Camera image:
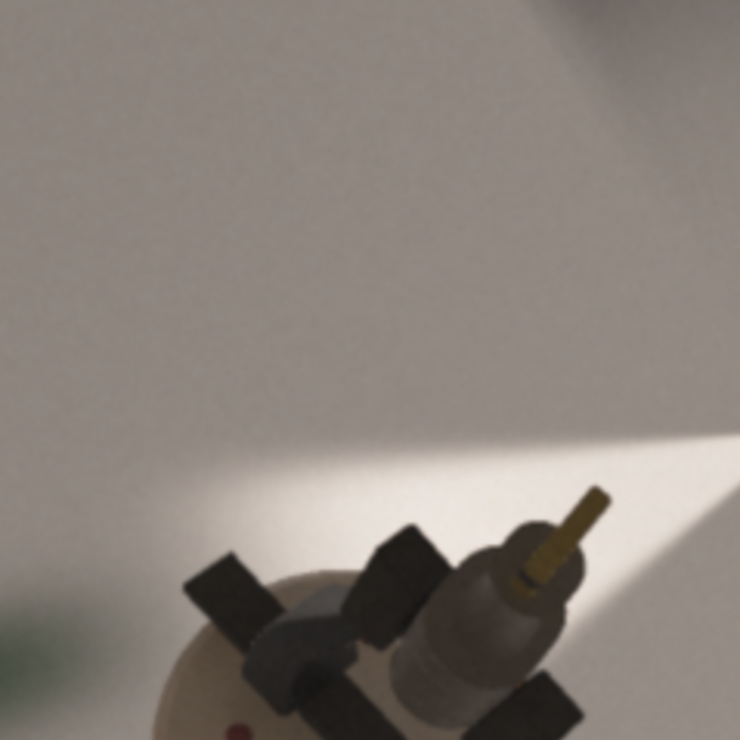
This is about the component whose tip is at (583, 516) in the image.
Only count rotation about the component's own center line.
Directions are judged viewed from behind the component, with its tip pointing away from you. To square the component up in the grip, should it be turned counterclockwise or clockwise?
counterclockwise

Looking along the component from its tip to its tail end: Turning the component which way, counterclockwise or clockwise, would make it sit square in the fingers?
clockwise

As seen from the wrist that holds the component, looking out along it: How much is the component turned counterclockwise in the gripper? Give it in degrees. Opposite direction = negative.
-9.7

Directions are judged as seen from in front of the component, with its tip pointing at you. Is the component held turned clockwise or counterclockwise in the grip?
counterclockwise
